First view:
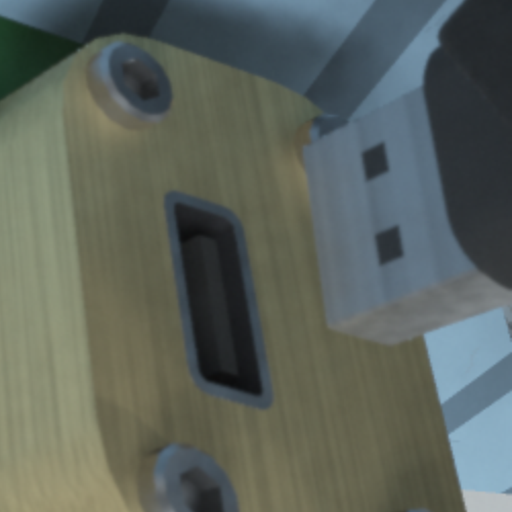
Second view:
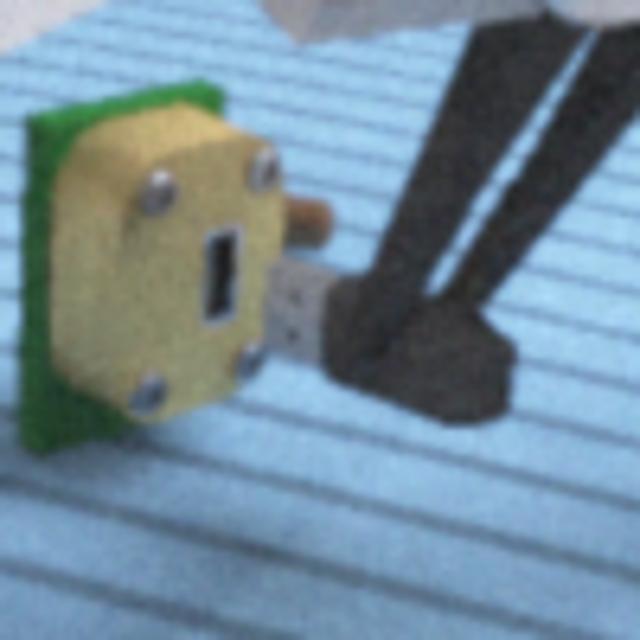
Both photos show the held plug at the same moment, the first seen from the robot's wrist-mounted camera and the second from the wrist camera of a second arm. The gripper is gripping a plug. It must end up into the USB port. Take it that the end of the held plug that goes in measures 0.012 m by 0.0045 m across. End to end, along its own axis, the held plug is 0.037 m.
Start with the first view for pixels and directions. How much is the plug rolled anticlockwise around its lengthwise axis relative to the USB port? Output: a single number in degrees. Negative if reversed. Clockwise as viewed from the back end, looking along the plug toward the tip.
-2
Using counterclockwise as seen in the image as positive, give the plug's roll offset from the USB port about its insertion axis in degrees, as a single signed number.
-2
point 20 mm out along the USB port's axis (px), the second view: [323, 326]
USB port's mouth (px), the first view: [216, 296]
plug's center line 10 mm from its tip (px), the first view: [475, 186]
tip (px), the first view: [343, 244]
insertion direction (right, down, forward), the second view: [-0.59, -0.43, 0.68]
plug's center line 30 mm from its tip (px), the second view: [452, 366]
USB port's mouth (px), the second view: [221, 276]
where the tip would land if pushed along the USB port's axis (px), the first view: [216, 297]
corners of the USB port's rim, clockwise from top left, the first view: [171, 200], [232, 219], [264, 399], [199, 380]
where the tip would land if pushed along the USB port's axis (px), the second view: [221, 276]
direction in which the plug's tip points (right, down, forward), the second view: [-0.67, -0.36, 0.65]
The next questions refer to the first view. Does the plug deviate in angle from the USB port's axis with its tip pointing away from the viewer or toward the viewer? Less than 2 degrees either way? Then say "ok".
away
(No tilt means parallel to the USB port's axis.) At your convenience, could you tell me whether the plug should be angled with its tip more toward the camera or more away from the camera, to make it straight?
Toward
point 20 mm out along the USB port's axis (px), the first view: [481, 185]
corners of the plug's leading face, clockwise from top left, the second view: [264, 262], [287, 255], [281, 339], [259, 347]
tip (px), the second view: [273, 301]
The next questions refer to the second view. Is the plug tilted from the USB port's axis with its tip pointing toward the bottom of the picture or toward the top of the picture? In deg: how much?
down, 5 degrees
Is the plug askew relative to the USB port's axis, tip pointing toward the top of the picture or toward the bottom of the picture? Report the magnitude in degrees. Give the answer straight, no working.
down, 5 degrees
